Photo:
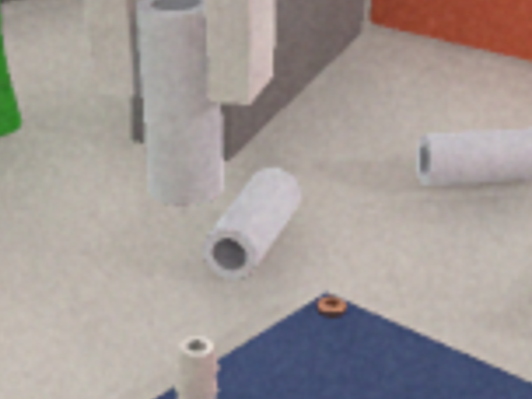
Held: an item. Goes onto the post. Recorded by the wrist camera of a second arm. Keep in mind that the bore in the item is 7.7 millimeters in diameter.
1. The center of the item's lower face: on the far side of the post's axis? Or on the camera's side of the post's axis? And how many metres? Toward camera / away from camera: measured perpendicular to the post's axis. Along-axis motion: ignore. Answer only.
0.0108 m to the far side
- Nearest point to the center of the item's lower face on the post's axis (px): (199, 221)
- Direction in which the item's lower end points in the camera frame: [0.08, 0.84, 0.54]
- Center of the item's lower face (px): (186, 190)
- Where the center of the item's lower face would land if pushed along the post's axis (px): (185, 311)

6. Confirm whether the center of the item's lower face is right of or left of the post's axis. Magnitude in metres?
0.0021 m left
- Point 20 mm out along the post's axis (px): (199, 240)

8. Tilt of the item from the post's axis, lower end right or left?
Right

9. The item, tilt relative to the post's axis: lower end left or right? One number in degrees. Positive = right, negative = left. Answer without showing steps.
4
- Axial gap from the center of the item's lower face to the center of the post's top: 0.0234 m
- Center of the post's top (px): (197, 346)
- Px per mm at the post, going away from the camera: 3.3
